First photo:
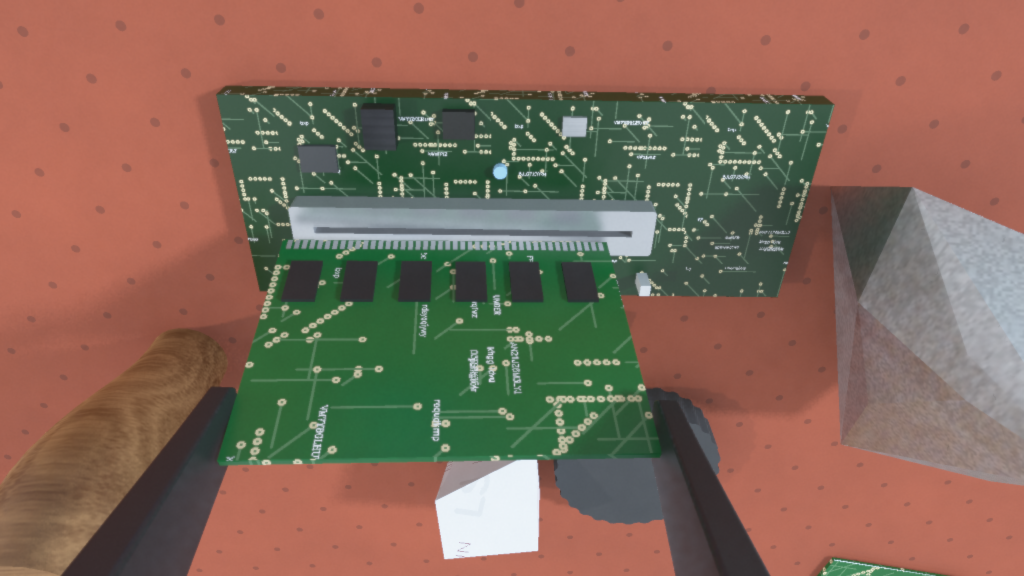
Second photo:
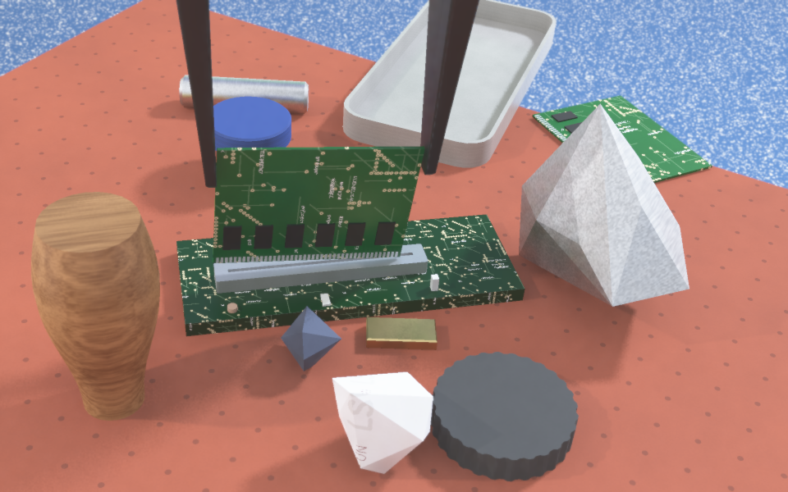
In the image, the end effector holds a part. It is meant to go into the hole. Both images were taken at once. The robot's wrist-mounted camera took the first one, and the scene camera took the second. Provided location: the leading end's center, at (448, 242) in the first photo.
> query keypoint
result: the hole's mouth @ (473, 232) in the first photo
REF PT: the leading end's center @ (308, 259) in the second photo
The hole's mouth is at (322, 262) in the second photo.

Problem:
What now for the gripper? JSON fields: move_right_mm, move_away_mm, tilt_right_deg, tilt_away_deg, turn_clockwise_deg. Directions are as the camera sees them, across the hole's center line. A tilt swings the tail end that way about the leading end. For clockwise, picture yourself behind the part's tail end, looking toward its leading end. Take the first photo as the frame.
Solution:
{"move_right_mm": 6.8, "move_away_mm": -2.0, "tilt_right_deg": -4, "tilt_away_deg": -9, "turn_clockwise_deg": -2}
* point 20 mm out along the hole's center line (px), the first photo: (471, 270)
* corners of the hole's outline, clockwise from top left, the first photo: (320, 227), (626, 231), (625, 237), (320, 233)
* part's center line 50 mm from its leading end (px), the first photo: (446, 385)
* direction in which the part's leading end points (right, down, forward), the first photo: [-0.06, -0.68, 0.73]
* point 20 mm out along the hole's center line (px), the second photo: (323, 228)
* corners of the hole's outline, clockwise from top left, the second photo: (231, 269), (408, 252), (409, 255), (232, 271)
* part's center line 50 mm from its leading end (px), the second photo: (318, 181)
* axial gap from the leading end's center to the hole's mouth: 4 mm
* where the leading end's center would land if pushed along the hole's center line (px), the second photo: (308, 265)
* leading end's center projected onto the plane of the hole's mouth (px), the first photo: (448, 236)
